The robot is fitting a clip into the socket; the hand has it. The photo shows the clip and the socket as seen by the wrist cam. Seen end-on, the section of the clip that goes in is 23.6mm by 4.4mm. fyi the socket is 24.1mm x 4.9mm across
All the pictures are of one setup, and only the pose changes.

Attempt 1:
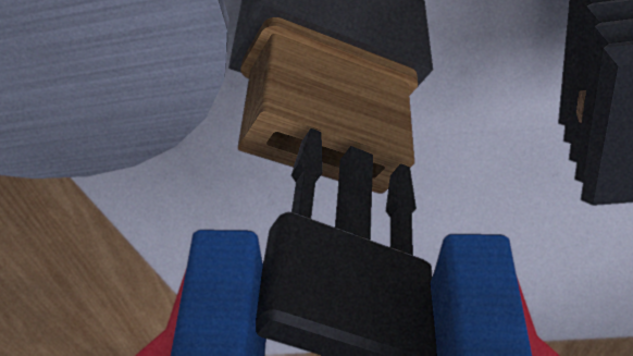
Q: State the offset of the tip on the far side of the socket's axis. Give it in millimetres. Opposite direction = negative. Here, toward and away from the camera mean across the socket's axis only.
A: -3.0
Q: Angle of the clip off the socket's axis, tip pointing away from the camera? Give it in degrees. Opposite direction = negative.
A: +6
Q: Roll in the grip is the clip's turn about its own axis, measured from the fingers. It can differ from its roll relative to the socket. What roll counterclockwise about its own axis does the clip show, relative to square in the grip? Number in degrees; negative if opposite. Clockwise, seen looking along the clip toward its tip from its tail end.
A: -26
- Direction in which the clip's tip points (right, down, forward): [0.08, -0.63, 0.77]

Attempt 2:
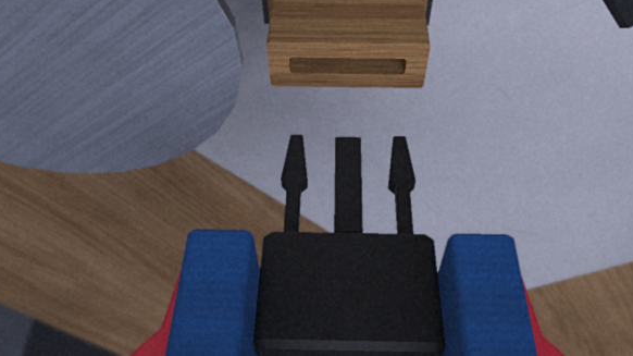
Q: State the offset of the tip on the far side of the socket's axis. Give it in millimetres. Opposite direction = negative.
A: 0.0
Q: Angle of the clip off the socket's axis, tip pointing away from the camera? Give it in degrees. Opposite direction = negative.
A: 0
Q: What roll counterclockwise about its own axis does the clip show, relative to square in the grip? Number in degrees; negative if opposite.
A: 0
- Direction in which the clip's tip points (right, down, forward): [0.02, -0.73, 0.68]

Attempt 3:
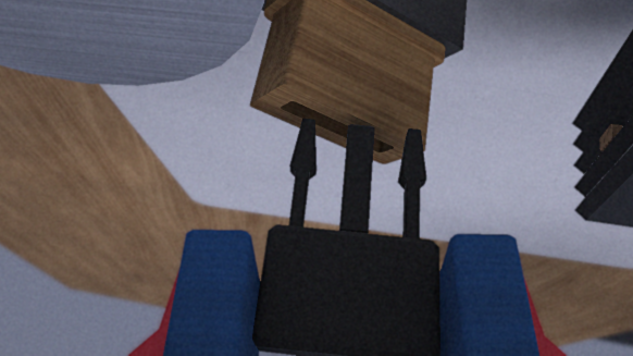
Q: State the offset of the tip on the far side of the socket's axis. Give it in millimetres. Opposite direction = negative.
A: -5.0
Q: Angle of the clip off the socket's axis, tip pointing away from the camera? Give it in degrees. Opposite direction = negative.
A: +3
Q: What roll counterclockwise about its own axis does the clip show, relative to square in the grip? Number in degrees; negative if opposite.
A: -2
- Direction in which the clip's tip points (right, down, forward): [0.09, -0.83, 0.55]

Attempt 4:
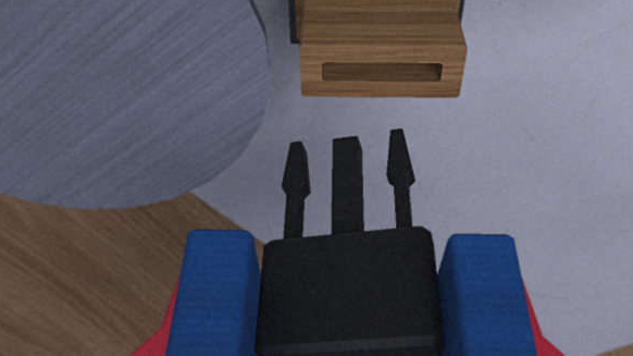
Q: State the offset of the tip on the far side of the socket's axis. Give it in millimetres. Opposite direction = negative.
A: +3.8
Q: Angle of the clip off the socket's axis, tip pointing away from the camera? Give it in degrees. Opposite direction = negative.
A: -9
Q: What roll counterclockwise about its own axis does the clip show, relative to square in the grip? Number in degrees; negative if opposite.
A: +13
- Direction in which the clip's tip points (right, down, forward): [0.02, -0.73, 0.68]

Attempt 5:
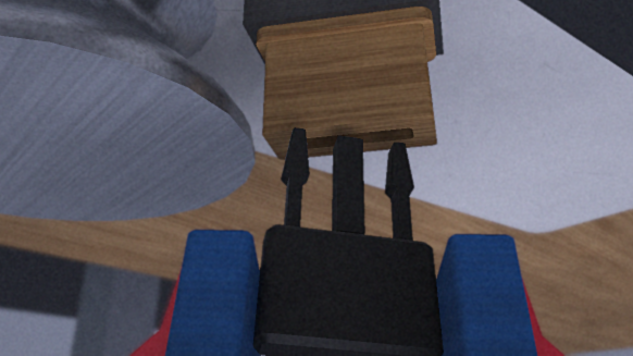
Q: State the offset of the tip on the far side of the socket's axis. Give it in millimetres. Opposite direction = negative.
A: -5.1
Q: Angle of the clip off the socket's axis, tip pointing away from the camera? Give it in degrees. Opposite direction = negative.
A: +11
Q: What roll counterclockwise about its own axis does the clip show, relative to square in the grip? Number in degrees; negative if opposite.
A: -12
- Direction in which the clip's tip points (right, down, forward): [0.02, -0.73, 0.68]

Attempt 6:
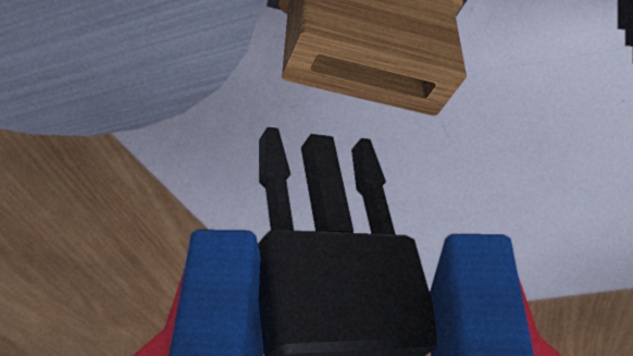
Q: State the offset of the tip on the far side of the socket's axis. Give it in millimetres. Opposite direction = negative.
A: +5.6
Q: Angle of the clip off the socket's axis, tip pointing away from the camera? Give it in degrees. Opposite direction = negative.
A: -4
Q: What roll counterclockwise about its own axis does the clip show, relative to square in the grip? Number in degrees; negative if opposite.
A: -26
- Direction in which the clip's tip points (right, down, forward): [-0.18, -0.75, 0.64]

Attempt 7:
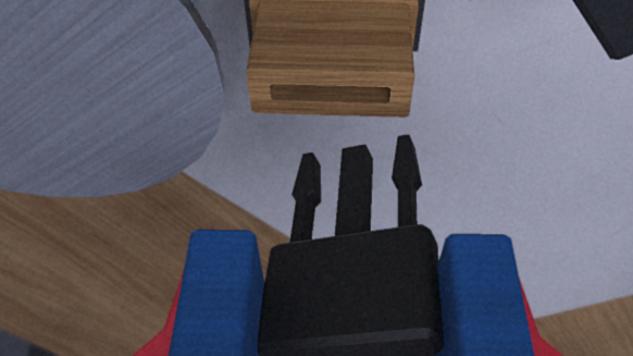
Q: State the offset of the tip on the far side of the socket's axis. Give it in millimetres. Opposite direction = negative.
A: +2.0
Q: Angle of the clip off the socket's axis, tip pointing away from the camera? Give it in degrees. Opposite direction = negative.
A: +4
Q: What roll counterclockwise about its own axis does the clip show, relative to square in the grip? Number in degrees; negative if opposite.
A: +21
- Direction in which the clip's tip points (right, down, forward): [0.08, -0.66, 0.75]

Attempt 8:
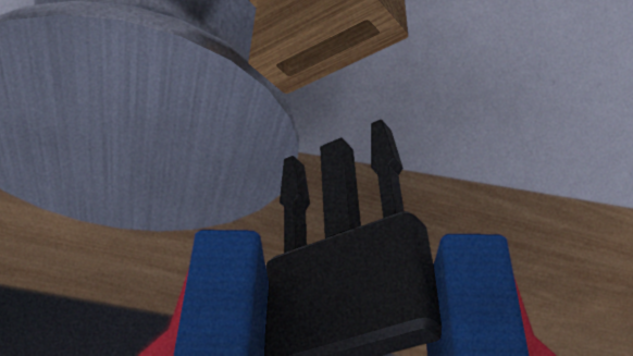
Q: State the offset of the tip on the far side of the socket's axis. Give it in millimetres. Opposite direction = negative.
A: +1.8
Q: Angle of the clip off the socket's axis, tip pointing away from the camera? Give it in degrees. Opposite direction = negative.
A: +2
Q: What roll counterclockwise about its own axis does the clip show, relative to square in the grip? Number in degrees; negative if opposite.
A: +31
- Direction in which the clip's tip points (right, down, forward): [-0.05, -0.70, 0.71]
